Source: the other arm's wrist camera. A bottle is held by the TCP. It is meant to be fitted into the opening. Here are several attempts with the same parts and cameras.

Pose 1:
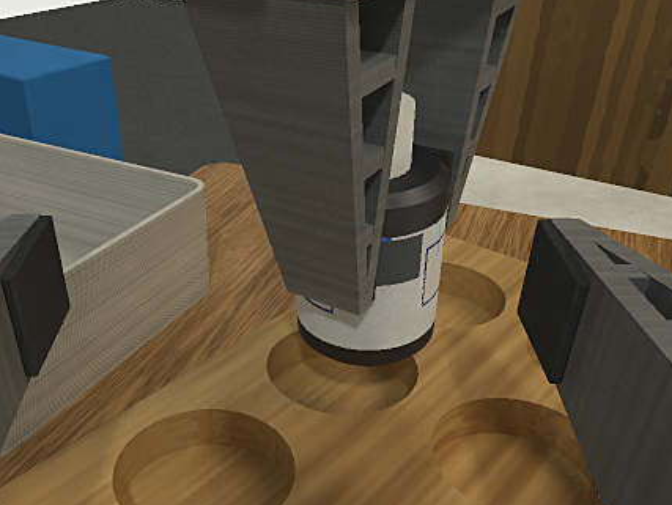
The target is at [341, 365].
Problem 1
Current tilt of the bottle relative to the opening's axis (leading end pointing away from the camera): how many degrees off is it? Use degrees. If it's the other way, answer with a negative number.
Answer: +3
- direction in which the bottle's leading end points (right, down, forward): [0.04, 0.81, 0.59]

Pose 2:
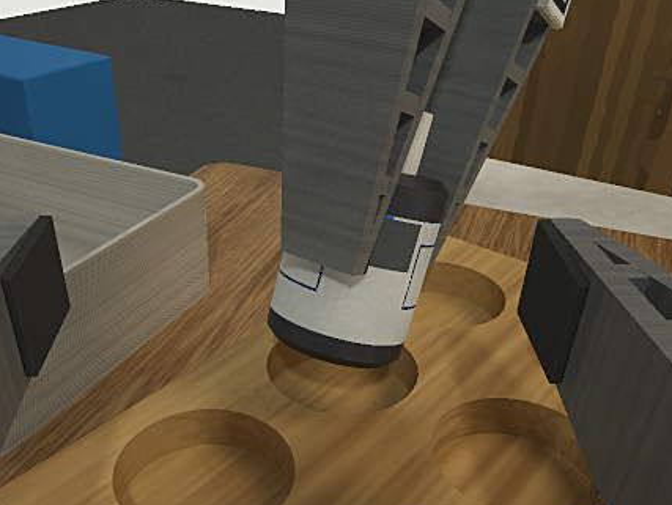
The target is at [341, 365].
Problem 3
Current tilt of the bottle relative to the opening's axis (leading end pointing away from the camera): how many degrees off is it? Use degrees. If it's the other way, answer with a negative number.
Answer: -19
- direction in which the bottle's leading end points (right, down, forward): [-0.23, 0.94, 0.27]

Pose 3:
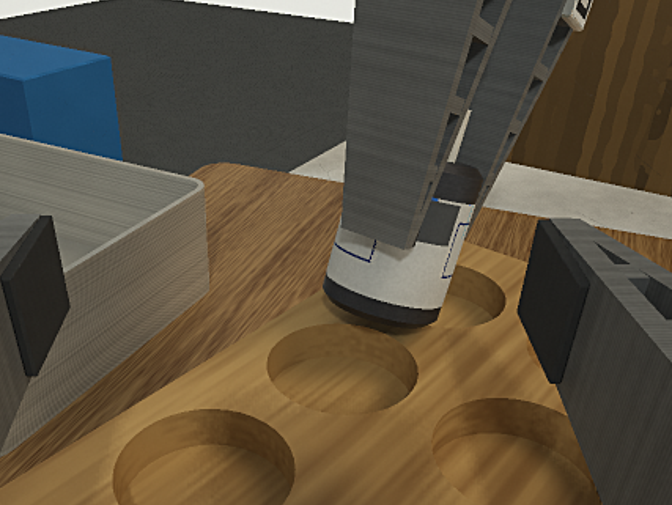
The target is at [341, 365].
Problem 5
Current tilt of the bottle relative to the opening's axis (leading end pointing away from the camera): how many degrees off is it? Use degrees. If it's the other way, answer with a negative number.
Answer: -17
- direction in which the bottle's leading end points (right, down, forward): [-0.24, 0.92, 0.31]

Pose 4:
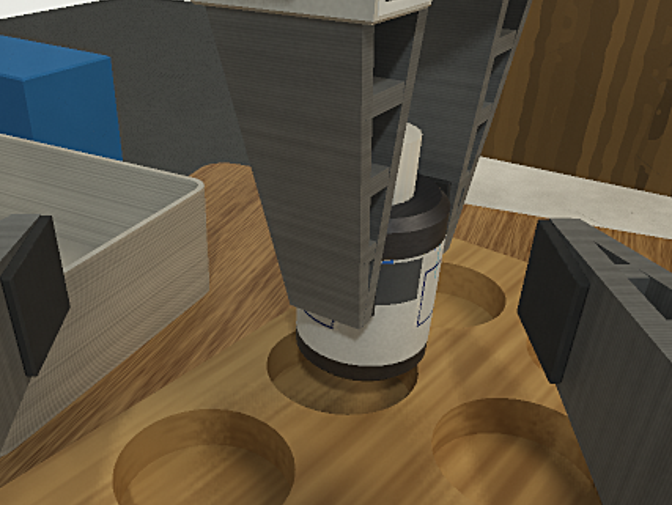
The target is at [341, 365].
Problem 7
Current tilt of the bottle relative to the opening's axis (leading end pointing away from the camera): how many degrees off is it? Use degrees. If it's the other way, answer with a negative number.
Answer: +2
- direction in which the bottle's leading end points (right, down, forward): [-0.02, 0.82, 0.58]

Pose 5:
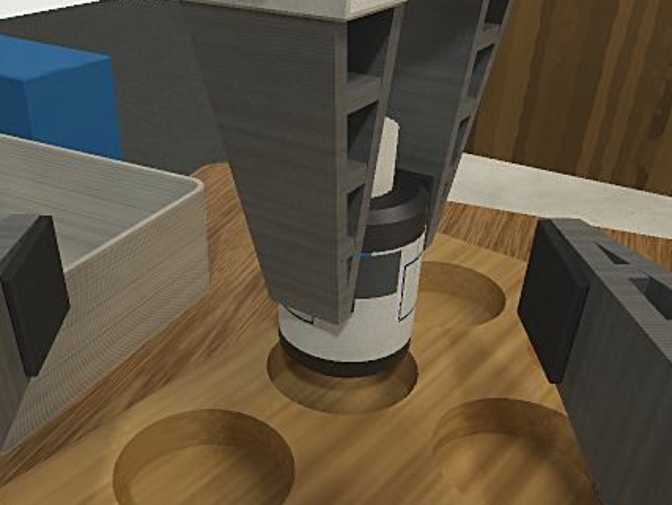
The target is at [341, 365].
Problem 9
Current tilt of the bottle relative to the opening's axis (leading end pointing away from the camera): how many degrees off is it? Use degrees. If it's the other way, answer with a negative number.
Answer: 0
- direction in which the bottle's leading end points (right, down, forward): [-0.01, 0.83, 0.55]

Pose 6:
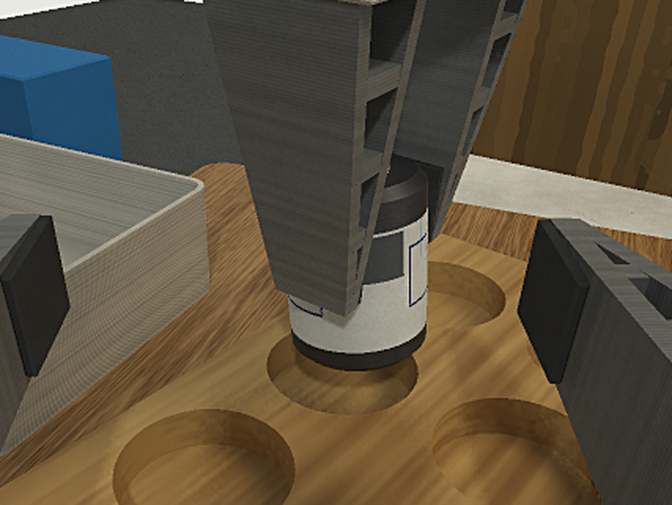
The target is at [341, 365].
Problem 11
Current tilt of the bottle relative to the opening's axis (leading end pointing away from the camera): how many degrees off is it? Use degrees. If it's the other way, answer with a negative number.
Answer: -3
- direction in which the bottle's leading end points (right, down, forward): [0.09, 0.87, 0.49]

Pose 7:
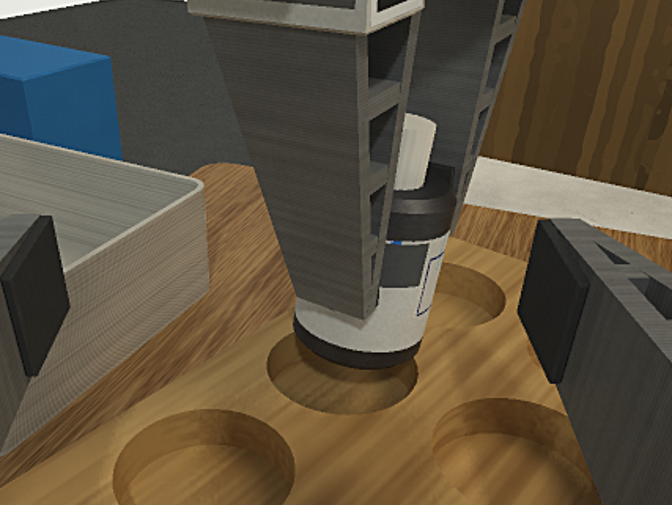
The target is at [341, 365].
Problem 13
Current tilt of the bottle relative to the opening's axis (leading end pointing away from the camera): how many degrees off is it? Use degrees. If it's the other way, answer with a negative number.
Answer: -5
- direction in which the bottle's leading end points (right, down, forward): [-0.12, 0.86, 0.49]

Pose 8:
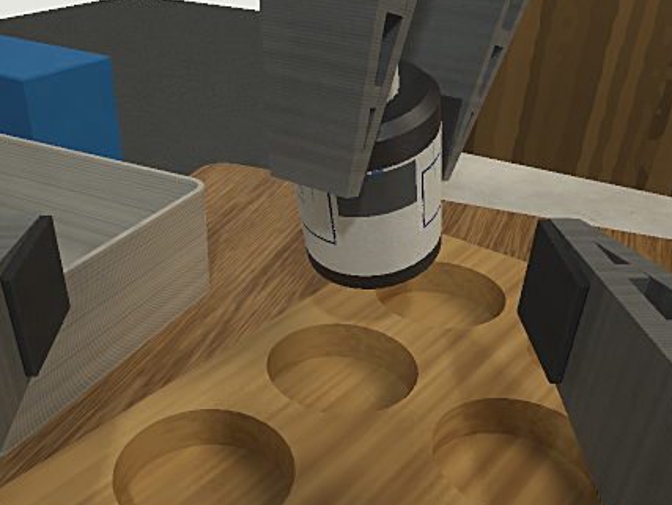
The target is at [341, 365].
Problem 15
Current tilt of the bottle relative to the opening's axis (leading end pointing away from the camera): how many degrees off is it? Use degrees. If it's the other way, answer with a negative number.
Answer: +14
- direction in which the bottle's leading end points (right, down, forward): [0.17, 0.68, 0.71]
